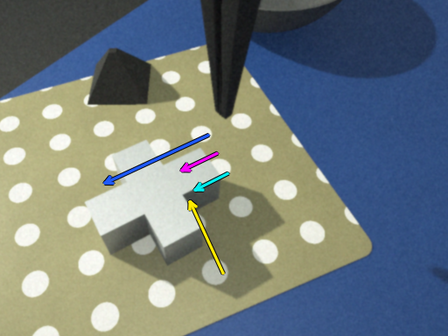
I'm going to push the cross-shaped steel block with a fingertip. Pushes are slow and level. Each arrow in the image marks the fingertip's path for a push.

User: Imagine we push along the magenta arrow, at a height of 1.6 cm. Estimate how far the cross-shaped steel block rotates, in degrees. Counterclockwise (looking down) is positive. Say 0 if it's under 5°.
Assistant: 6
